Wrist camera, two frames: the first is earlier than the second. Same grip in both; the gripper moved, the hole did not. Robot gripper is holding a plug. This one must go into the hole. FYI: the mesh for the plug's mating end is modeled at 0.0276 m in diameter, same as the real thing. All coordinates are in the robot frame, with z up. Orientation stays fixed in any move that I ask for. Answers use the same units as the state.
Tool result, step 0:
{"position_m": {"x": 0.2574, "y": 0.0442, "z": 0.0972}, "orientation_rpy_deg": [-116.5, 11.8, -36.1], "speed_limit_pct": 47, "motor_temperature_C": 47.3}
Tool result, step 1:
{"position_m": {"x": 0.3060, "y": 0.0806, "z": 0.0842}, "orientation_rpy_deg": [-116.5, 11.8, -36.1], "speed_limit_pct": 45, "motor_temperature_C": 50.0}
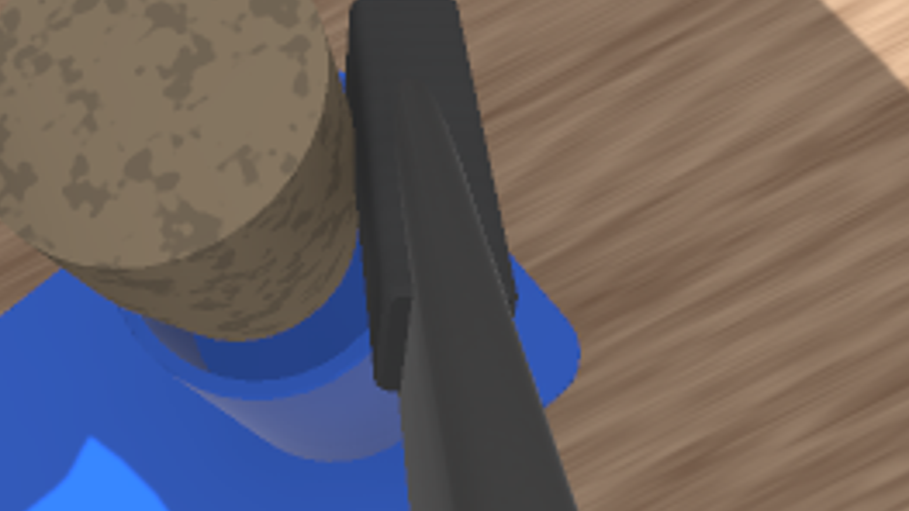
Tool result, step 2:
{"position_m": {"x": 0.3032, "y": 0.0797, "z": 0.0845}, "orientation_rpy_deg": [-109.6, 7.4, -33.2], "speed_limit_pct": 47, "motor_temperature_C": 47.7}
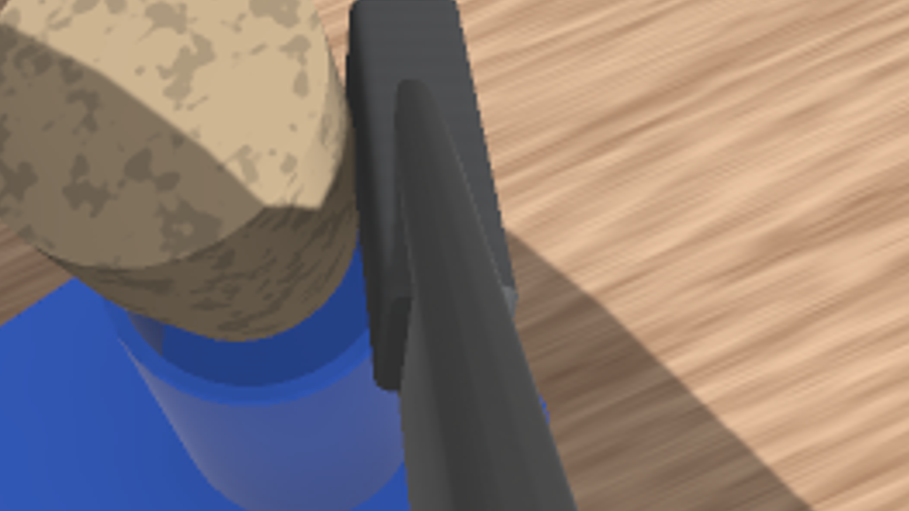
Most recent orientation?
[-109.6, 7.4, -33.2]
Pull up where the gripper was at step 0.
{"x": 0.2574, "y": 0.0442, "z": 0.0972}
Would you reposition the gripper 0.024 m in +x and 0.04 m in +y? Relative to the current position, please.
{"x": 0.0240, "y": 0.0400, "z": 0.0000}
